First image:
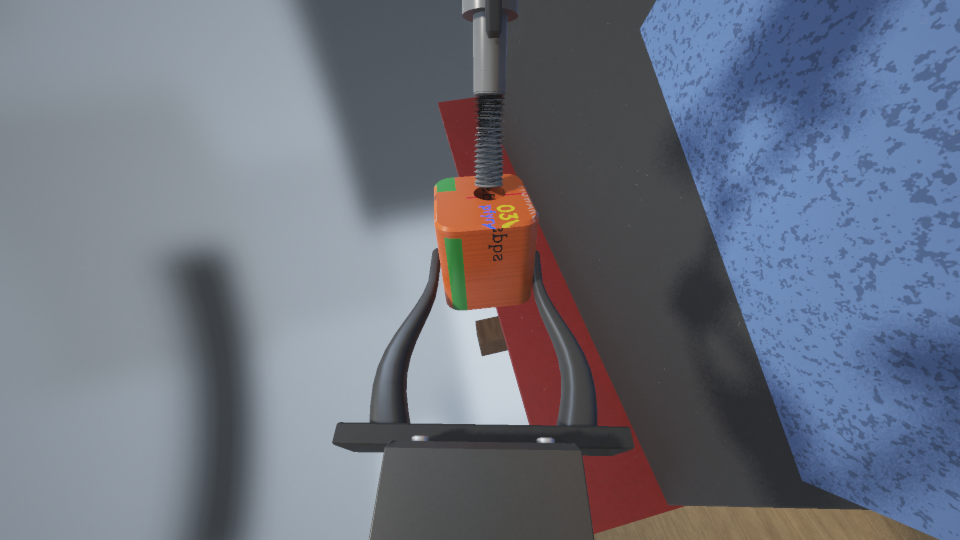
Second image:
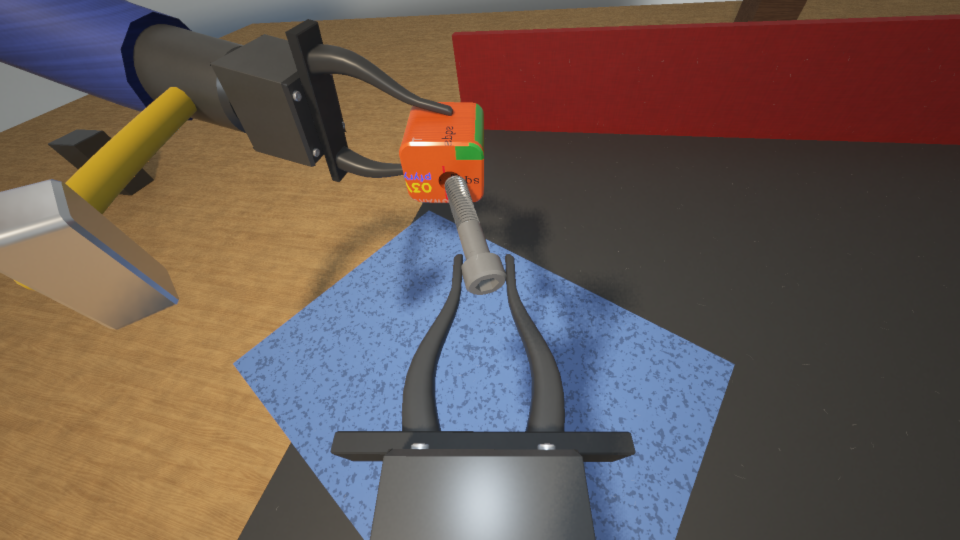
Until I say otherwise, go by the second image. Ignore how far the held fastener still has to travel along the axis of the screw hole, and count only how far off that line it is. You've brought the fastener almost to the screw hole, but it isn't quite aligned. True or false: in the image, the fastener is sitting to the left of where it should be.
False
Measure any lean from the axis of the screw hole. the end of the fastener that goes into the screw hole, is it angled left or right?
left
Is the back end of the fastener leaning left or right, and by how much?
Right, 16°
